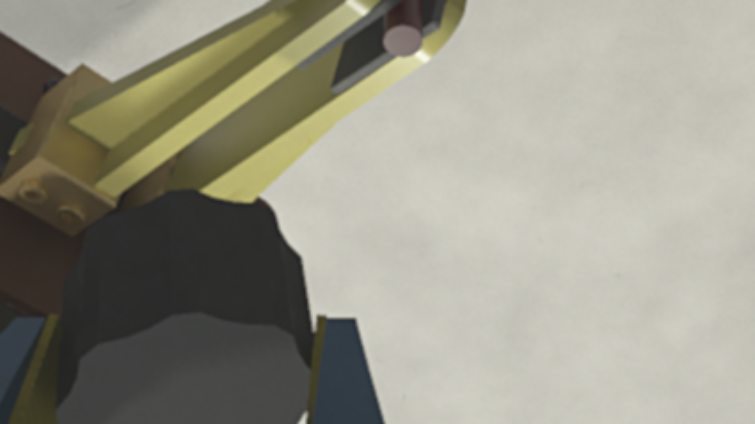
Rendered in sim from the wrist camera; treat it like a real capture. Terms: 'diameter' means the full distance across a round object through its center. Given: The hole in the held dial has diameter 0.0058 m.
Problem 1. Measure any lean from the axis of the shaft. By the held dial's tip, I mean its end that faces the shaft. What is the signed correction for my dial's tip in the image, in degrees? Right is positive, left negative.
11°
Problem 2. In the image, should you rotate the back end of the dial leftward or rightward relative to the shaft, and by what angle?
Leftward, 11°
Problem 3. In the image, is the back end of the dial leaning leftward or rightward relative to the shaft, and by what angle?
Rightward, 11°
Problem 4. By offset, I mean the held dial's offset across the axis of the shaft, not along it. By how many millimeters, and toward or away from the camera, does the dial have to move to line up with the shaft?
16.1 mm toward the camera.
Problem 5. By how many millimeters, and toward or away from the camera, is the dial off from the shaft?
16.1 mm away from the camera.
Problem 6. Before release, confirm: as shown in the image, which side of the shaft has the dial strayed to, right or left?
Left
